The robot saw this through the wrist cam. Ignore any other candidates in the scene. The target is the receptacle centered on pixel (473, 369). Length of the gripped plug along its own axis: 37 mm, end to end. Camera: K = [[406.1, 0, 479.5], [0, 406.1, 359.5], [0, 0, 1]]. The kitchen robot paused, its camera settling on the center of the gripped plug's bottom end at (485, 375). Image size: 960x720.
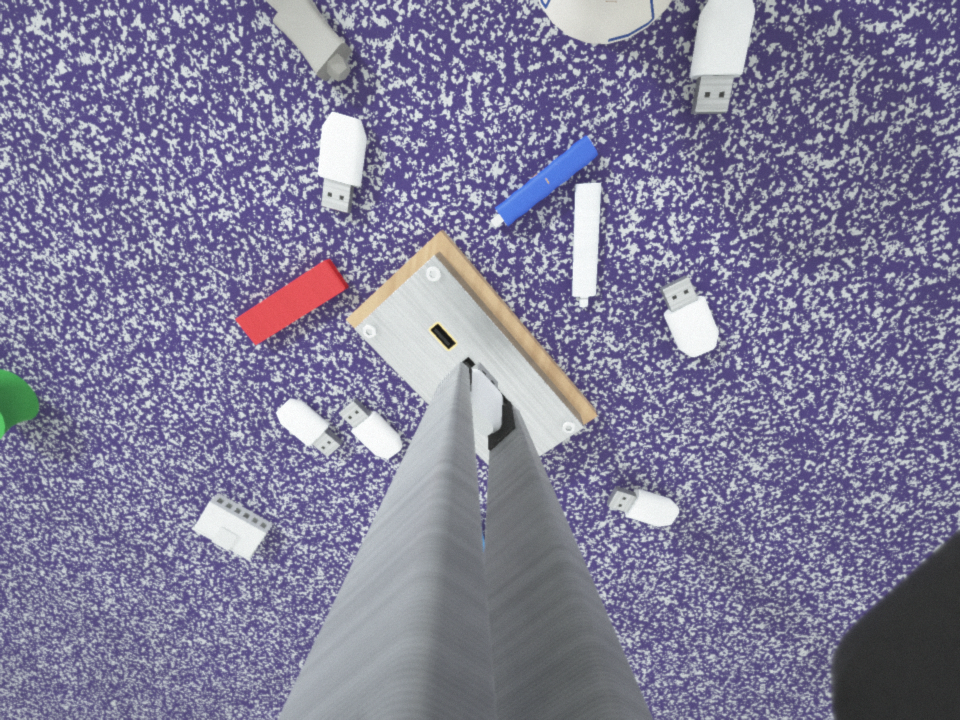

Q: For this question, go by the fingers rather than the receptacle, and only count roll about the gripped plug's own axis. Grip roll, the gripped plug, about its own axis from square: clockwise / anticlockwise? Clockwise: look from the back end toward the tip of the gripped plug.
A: Clockwise

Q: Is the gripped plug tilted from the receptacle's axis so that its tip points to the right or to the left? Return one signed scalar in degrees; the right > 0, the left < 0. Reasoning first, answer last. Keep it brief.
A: Tip at (485, 375)
30 mm back along its center line: (479, 410)
If it were straight, that would be at (479, 410)
The difference has a component of 0.3 px to the right
At about 2.93 px/mm, that's 0.3 / 2.93 = 0.1 mm
Its back end leans asin(0.1 / 30) = 0° that way
=> 0

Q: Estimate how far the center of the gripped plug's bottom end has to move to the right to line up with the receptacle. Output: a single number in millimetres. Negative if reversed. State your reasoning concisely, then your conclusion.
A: Tip at (485, 375), receptacle at (473, 369)
Gap along the axis ≈ 20.7 mm
Pushed straight in, it lands at (487, 356)
Its miss has a component of 11.8 px to the right
Scale that way ≈ 2.17 px/mm
Offset = 11.8 / 2.17 = 5.4 mm
=> -5.4

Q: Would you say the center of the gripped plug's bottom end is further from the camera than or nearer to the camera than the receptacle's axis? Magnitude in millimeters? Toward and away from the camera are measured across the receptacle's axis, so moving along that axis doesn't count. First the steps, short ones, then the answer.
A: Tip at (485, 375), receptacle at (473, 369)
Gap along the axis ≈ 20.7 mm
Pushed straight in, it lands at (487, 356)
Its miss has a component of 15.2 px nearer to the camera
Scale that way ≈ 2.01 px/mm
Offset = 15.2 / 2.01 = 7.6 mm
=> Nearer, 7.6 mm

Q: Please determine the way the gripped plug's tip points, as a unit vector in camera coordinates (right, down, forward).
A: [0.07, -0.37, 0.93]

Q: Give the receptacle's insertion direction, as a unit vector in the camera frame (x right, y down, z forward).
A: [0.07, -0.37, 0.93]
